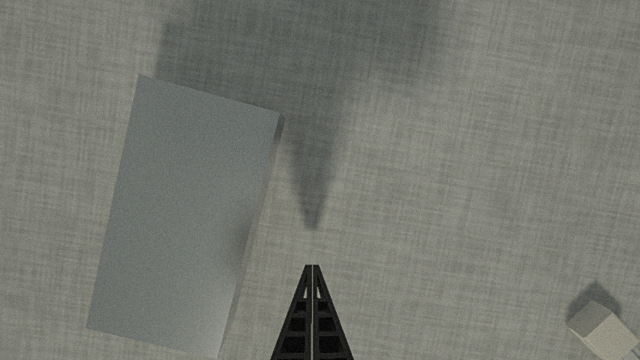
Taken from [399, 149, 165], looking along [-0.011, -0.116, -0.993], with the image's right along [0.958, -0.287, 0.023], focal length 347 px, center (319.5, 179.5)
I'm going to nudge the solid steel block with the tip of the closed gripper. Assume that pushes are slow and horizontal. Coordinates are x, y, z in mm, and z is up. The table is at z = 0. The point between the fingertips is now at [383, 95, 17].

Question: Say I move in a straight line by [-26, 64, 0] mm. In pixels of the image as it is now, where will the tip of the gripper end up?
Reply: [207, 145]

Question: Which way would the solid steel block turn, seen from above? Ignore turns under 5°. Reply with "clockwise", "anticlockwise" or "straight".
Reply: anticlockwise
